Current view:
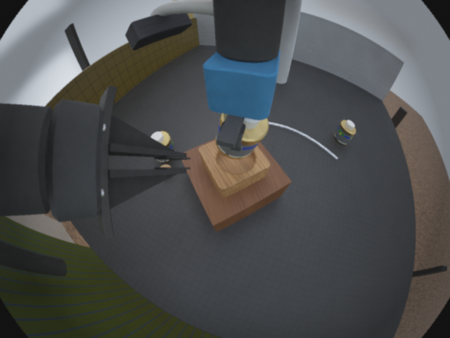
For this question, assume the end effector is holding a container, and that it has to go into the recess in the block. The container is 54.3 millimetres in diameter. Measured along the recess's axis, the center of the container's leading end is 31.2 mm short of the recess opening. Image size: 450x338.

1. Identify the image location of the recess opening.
[236, 156]
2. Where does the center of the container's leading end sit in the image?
[234, 141]
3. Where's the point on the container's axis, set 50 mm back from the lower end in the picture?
[245, 121]
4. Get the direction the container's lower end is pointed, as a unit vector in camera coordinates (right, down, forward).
[-0.18, 0.30, 0.94]
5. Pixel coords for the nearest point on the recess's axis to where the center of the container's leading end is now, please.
[236, 143]
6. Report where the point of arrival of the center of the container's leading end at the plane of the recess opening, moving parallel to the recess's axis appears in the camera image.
[234, 154]
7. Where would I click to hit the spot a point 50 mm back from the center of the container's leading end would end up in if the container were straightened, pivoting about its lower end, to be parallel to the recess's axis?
[235, 113]
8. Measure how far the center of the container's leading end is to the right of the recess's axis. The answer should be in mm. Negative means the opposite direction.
-3.1
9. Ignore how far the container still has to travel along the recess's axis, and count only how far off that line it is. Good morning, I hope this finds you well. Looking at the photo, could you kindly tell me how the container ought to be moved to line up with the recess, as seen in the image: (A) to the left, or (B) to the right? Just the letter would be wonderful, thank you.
B
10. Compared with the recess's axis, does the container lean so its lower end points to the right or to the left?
left
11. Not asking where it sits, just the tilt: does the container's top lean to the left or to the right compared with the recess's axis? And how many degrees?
right, 13°
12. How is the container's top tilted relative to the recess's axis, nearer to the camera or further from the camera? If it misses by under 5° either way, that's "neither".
nearer
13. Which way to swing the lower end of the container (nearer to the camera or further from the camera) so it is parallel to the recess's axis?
nearer
